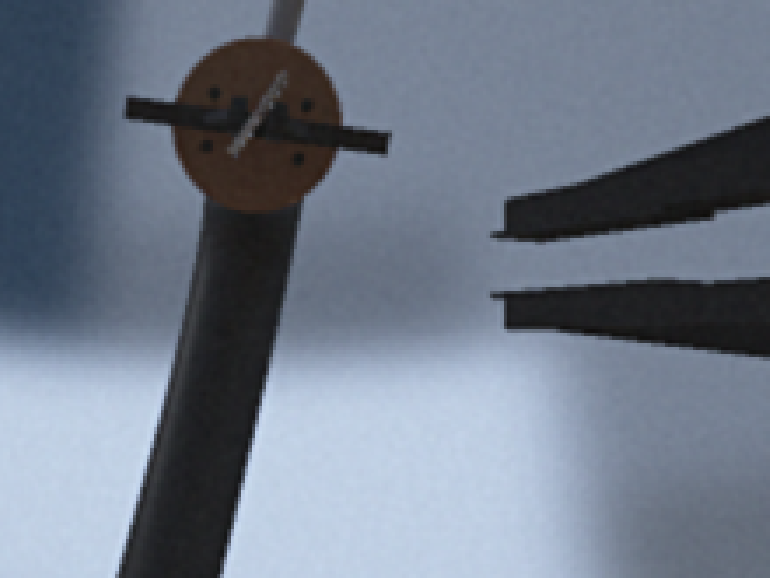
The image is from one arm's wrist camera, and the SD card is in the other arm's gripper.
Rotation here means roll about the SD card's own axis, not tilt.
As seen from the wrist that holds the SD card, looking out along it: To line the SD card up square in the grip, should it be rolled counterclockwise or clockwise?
Clockwise
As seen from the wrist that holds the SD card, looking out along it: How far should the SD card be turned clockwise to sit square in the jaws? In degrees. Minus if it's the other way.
27
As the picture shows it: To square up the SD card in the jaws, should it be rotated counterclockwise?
Yes
